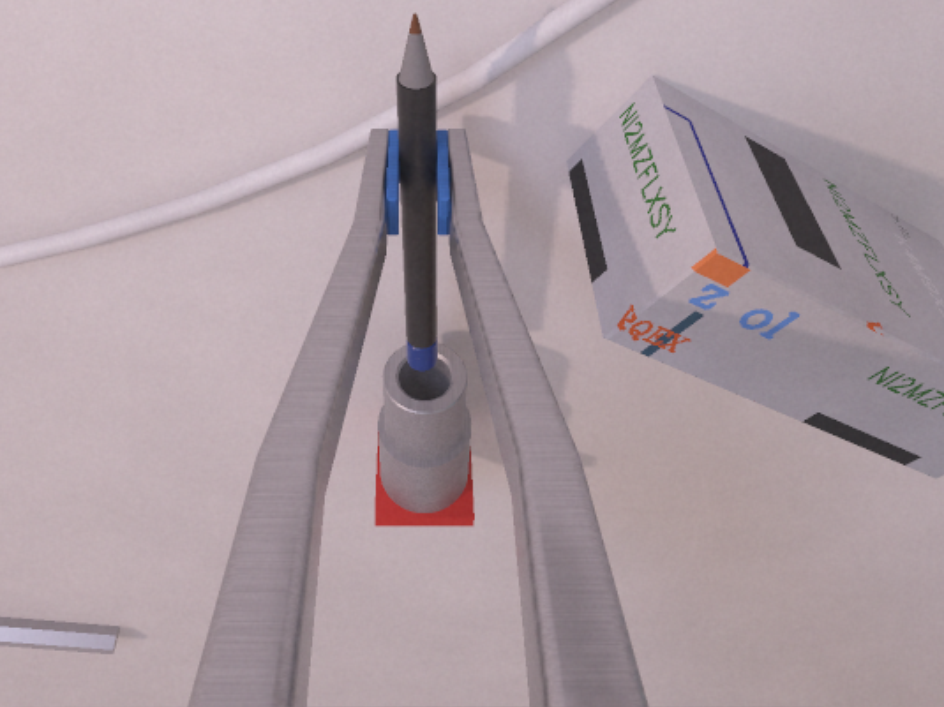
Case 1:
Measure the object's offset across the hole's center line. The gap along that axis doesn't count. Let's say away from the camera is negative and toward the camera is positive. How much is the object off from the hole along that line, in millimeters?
+3.0 mm
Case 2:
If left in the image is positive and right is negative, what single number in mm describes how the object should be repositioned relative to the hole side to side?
-0.8 mm
